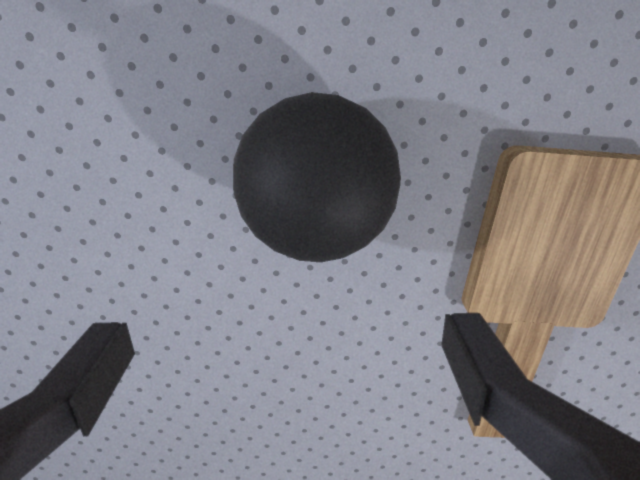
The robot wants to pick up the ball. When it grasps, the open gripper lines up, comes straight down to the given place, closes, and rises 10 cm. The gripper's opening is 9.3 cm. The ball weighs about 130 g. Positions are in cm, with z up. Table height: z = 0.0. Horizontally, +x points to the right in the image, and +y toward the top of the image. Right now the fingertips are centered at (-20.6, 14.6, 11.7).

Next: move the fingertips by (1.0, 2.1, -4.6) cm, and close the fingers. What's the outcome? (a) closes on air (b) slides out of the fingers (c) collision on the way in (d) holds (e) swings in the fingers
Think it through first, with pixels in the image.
Open fingertips: (194, 214) and (442, 208)
Their height above the table: 7.1 cm
Way in: clear.
The fingers overlap it by 0.3 cm from their tips.
They meet a corner or a slope.
That's too steep for friction to hold.
Answer: b
